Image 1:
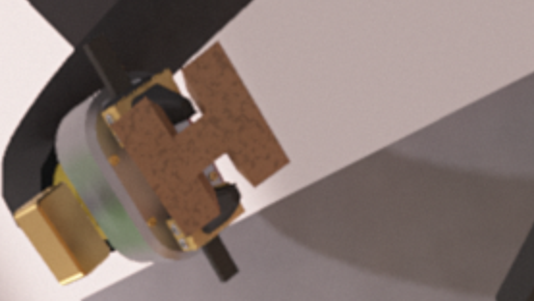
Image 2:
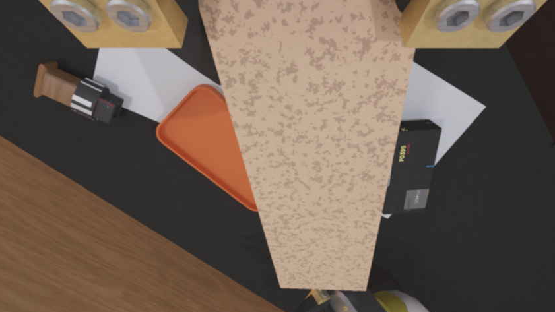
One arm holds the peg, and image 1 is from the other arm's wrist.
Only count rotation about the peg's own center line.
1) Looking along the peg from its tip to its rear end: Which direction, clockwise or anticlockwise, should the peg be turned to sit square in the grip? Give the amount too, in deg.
Clockwise, 4.0°
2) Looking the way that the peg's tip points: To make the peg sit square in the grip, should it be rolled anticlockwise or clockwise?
Anticlockwise
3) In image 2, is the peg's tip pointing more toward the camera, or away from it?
Away
